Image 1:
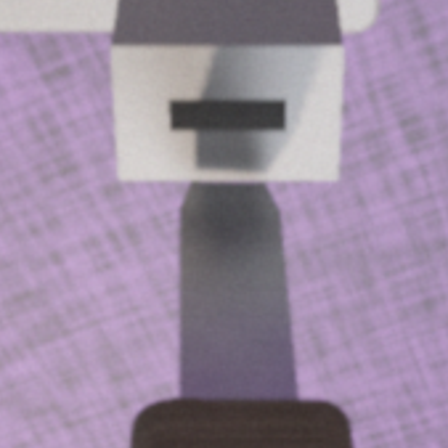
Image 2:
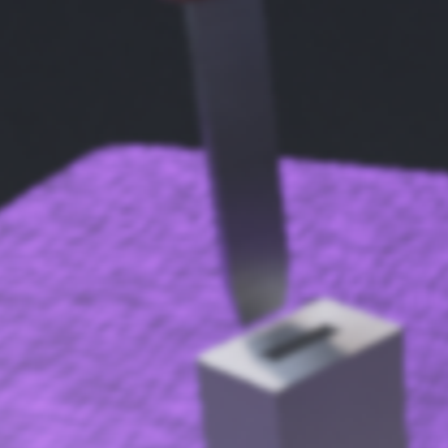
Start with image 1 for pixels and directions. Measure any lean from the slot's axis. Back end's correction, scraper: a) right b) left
b
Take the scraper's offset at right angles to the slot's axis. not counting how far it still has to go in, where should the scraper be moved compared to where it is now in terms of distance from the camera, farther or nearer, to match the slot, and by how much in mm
nearer, 8.6 mm
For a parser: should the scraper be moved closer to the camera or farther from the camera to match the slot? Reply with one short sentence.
It should be moved closer to the camera.
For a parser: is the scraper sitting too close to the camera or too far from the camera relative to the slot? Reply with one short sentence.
It is too far from the camera.
